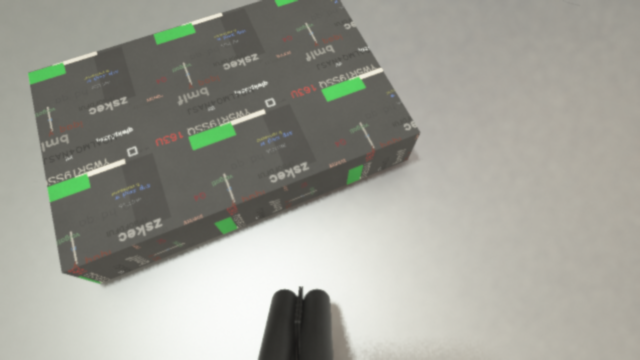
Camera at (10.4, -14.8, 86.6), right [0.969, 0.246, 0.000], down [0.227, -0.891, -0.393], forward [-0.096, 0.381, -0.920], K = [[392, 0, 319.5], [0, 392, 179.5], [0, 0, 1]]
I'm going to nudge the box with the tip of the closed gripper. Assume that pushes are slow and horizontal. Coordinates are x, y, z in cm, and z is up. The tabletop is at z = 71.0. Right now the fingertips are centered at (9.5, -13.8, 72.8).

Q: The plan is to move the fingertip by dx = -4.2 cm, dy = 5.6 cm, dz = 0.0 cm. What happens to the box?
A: It slides along with almost no turn.

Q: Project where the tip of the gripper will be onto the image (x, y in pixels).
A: (237, 140)

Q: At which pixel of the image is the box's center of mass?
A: (224, 117)

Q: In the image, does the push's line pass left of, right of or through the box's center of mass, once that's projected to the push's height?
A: Through it
